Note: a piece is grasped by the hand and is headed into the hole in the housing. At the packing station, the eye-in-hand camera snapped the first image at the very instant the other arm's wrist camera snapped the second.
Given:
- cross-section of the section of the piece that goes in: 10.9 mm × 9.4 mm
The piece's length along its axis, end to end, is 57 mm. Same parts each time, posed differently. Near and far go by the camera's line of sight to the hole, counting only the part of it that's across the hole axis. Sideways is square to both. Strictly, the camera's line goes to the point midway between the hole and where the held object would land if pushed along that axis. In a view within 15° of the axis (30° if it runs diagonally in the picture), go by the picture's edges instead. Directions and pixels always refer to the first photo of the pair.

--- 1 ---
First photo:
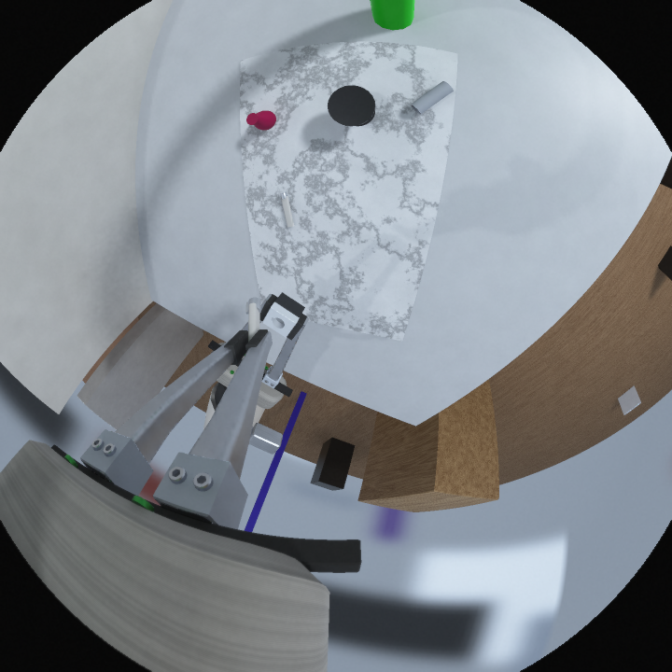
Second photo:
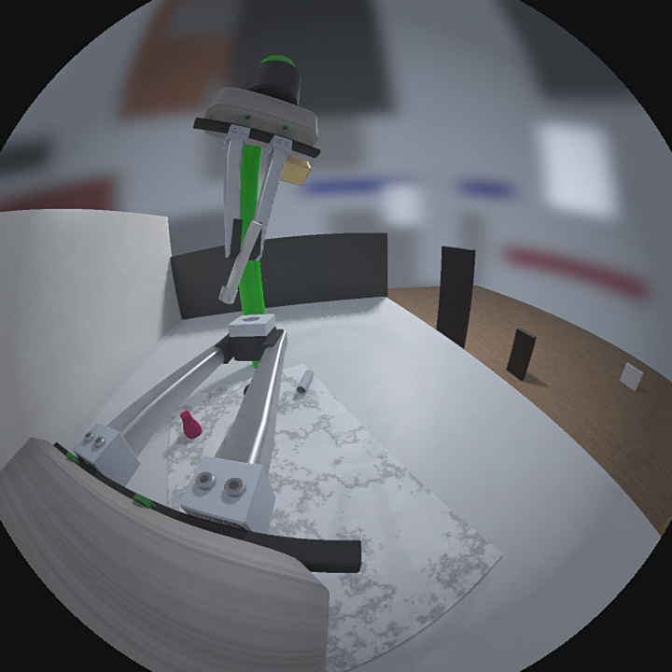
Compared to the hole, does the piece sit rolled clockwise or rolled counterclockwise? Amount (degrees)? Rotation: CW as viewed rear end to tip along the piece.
38 degrees counterclockwise

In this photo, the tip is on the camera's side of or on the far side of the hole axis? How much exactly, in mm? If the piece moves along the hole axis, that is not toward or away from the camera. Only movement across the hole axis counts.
13.5 mm to the camera's side
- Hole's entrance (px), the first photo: [278, 323]
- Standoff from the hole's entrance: 9.6 mm

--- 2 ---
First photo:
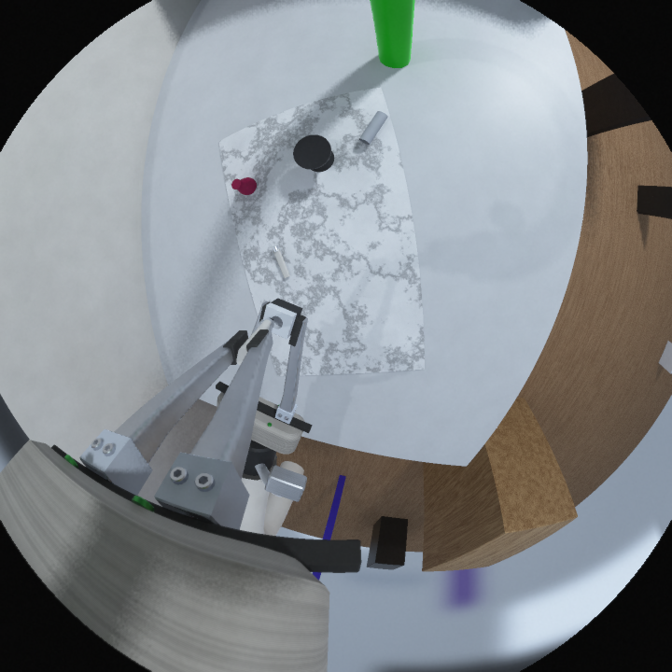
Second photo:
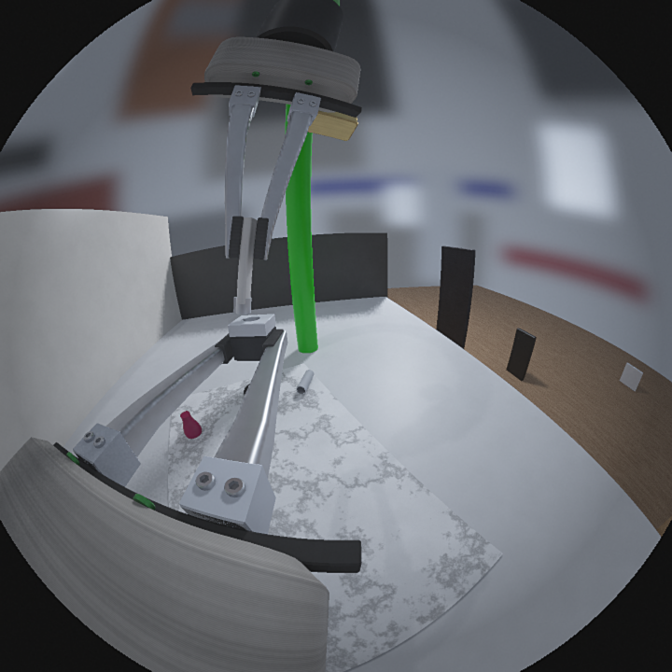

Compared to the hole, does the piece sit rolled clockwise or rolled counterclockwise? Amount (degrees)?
1 degree clockwise

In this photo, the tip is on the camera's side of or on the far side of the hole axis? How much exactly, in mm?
3.6 mm to the far side

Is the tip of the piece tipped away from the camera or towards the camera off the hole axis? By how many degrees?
8 degrees away
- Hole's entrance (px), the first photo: [276, 322]
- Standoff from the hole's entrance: 4.4 mm

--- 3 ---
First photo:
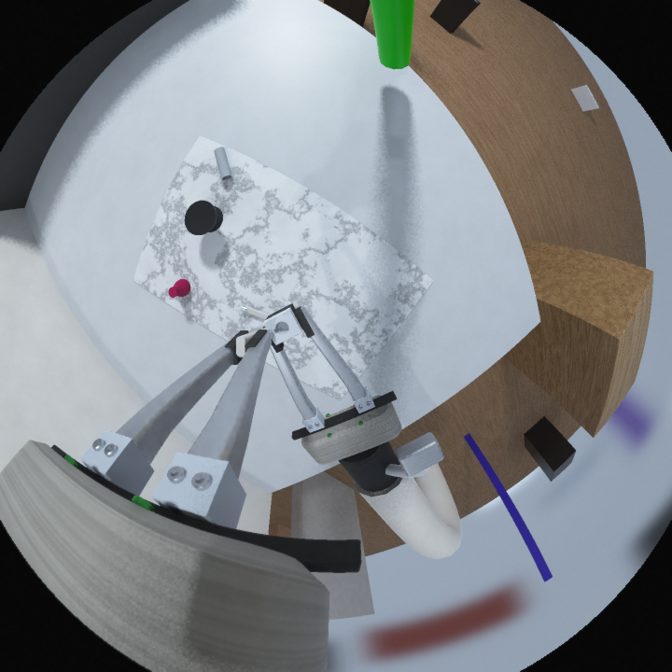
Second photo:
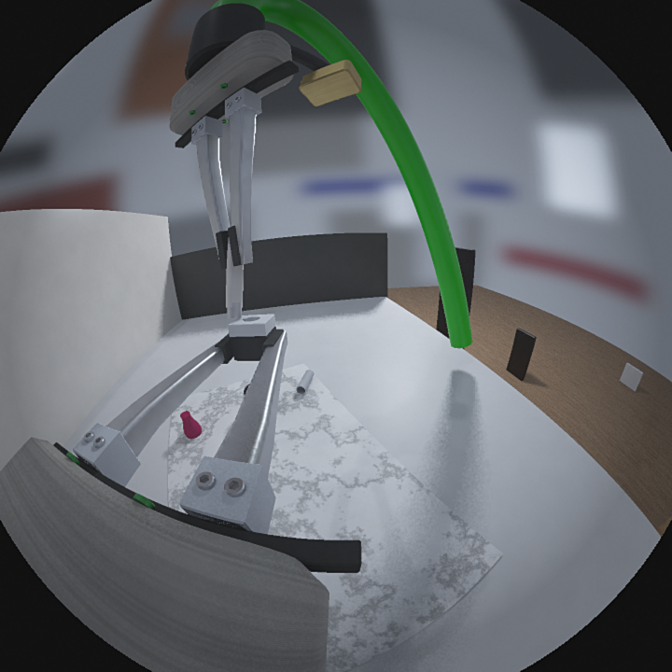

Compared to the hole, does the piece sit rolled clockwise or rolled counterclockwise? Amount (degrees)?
29 degrees clockwise

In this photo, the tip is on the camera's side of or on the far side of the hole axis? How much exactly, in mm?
9.7 mm to the far side

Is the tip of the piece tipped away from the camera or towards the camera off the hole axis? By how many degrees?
9 degrees away
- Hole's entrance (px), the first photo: [282, 328]
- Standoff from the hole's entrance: 1.2 mm

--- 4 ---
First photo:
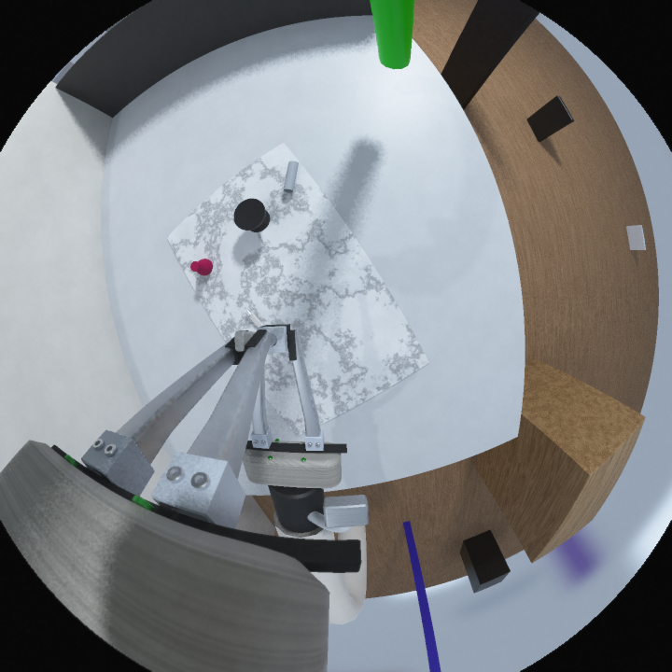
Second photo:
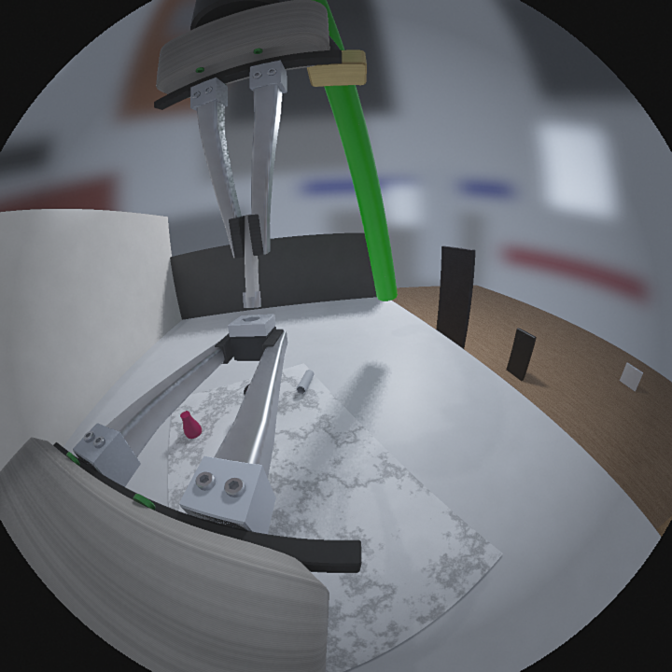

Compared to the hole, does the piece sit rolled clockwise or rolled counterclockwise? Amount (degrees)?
0 degrees

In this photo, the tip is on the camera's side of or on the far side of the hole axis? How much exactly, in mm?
2.1 mm to the camera's side
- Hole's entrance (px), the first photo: [270, 340]
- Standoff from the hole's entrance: 6.9 mm

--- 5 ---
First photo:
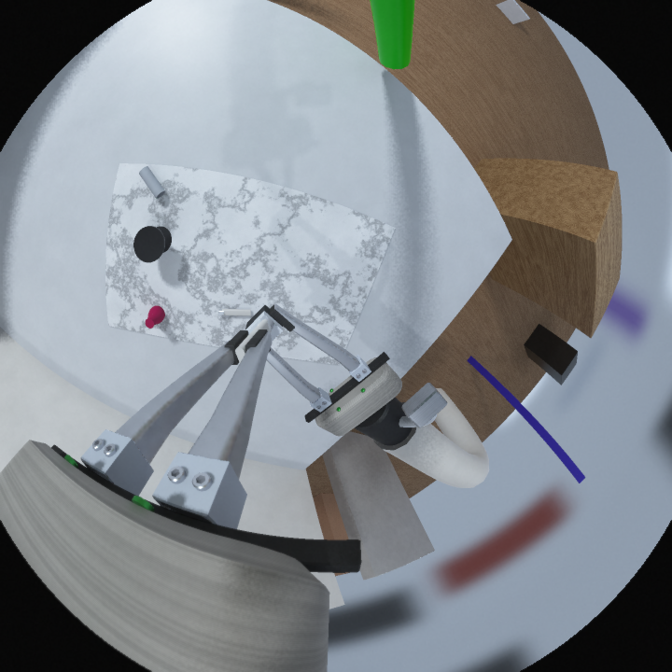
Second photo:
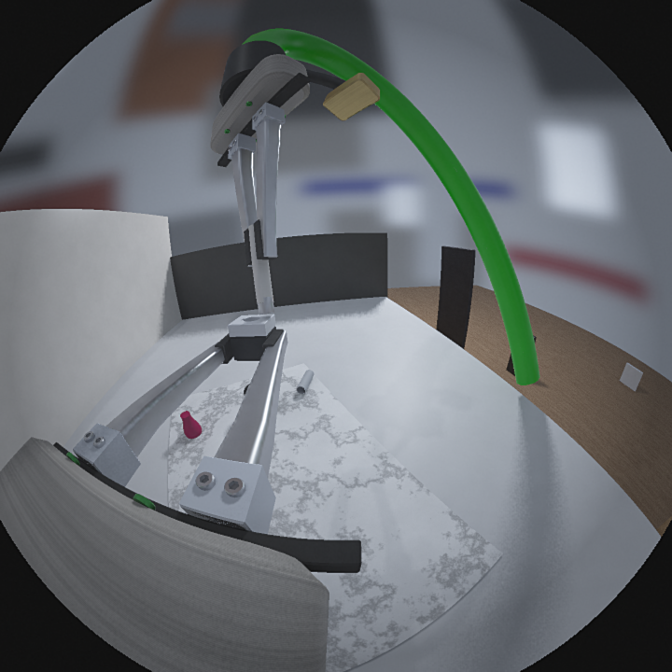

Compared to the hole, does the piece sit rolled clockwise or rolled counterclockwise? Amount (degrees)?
28 degrees clockwise

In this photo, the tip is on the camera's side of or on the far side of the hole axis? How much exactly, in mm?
9.2 mm to the camera's side

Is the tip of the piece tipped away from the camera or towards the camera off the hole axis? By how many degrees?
4 degrees away
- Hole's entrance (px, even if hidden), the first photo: [263, 332]
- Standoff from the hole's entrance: 2.4 mm
